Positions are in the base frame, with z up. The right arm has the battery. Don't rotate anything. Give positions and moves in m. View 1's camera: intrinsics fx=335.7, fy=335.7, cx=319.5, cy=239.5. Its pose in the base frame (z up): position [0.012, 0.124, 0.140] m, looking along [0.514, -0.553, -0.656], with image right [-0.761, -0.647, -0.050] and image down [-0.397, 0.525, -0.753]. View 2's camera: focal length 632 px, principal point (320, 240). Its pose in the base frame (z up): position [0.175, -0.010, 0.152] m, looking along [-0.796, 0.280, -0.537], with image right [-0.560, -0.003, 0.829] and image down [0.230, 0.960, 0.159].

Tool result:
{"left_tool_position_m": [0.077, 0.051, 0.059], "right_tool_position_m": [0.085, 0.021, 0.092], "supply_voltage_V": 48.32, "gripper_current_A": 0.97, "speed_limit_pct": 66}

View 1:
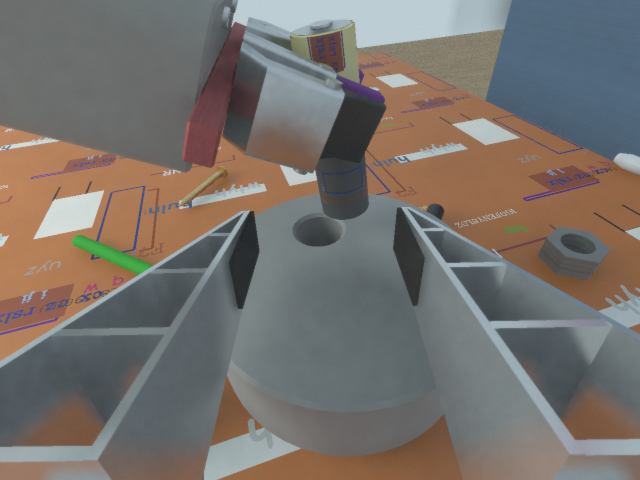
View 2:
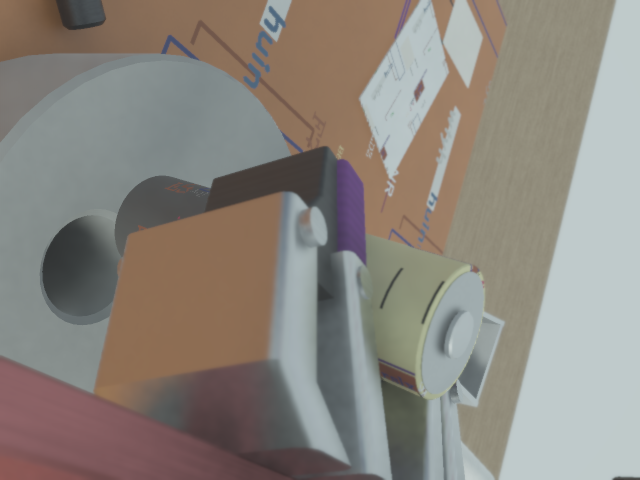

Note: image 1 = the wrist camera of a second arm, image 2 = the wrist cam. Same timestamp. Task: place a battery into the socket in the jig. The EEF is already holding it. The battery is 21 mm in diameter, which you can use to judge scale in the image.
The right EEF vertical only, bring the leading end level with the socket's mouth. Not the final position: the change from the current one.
[0.000, 0.000, -0.011]
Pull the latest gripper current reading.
0.97 A
